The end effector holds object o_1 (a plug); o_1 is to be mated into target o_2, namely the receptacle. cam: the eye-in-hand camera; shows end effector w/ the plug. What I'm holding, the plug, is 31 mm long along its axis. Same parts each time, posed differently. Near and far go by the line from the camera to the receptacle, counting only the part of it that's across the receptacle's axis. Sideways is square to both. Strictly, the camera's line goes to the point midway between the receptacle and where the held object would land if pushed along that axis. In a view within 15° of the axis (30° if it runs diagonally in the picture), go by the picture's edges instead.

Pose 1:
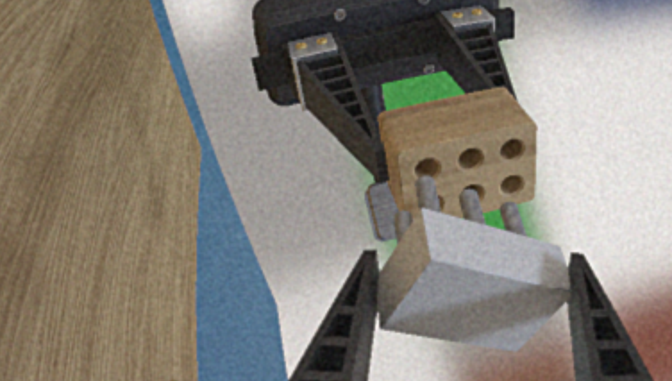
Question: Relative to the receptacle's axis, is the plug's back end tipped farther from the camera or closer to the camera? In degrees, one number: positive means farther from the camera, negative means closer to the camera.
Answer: +3.2
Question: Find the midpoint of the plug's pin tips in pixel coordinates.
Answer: (456, 212)

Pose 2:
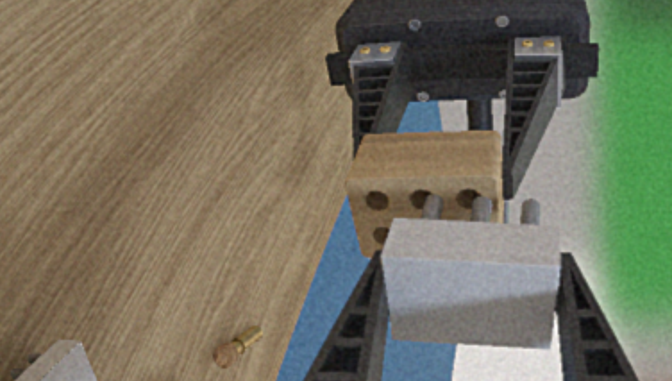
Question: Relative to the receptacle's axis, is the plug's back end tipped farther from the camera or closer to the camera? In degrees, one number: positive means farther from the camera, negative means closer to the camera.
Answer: -2.9
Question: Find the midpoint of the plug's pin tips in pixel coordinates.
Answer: (482, 223)

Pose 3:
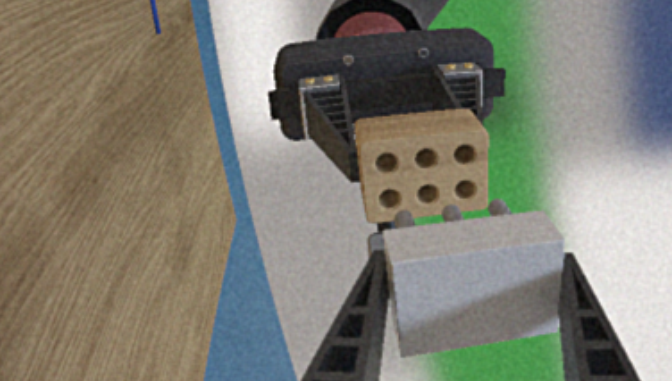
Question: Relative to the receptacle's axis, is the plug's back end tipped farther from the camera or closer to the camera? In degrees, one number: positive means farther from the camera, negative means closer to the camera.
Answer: -0.2
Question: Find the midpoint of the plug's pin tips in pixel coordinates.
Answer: (451, 233)

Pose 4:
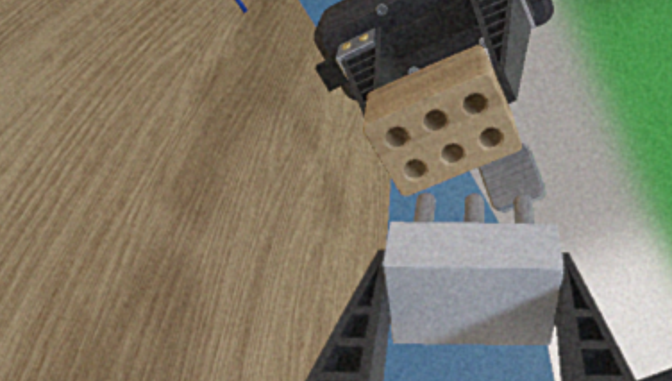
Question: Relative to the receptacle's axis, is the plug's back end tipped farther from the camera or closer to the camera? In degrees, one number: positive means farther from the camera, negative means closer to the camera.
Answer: +1.9
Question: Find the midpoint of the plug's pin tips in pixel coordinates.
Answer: (474, 219)

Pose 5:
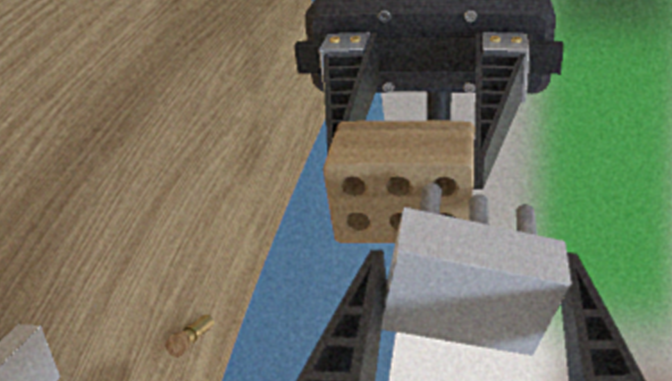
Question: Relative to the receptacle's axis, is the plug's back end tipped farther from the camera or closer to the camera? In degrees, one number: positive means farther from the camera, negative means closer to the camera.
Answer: 0.0
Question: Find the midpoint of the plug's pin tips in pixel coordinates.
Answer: (472, 219)

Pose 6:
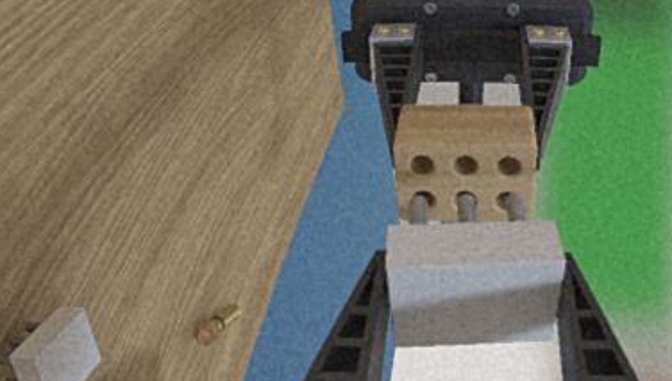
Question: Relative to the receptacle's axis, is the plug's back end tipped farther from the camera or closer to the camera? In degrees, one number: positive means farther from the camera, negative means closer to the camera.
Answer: -1.3
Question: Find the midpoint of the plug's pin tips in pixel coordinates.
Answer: (465, 221)

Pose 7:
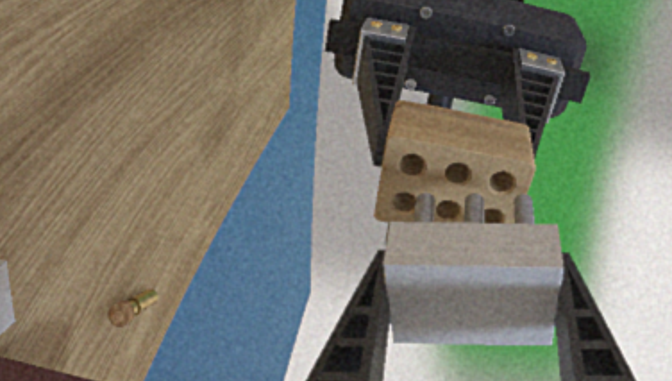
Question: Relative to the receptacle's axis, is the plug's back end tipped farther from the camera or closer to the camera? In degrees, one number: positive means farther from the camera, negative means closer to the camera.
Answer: +3.3
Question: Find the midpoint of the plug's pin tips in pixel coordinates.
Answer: (474, 219)

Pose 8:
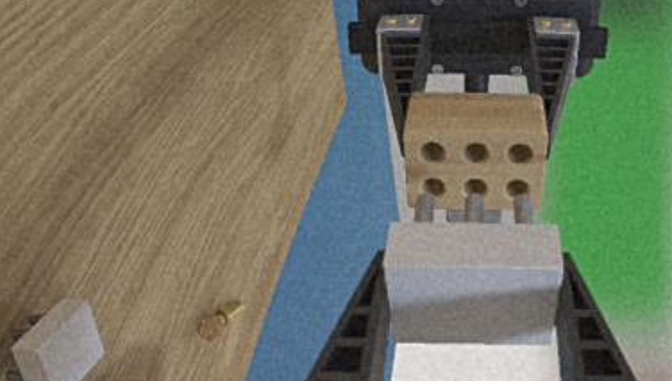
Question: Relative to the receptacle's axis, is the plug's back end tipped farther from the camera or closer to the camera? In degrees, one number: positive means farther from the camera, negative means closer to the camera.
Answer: 0.0
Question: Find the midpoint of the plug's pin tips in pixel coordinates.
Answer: (474, 219)
